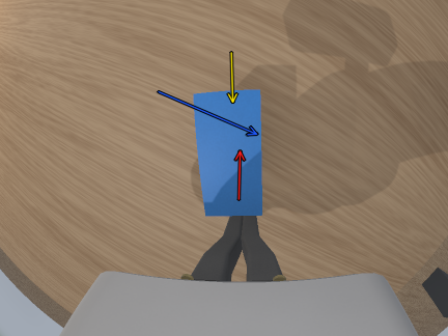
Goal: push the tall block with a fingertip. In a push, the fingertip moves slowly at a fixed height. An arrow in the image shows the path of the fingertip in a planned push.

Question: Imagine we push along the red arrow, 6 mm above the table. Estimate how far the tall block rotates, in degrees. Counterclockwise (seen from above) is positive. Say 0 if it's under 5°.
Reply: 0
